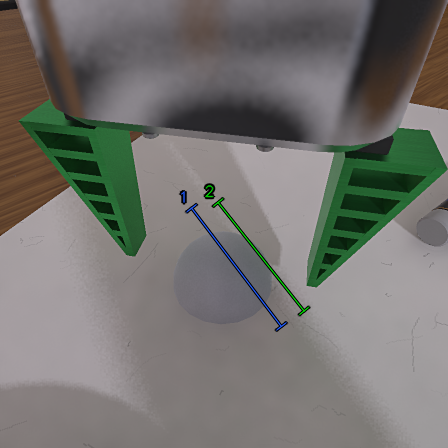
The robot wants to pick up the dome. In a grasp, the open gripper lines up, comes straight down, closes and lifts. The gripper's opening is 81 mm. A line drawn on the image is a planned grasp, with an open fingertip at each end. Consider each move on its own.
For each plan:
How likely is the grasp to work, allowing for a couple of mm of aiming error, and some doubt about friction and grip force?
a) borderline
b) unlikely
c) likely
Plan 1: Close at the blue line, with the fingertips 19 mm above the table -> b
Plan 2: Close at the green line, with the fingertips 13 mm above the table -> b
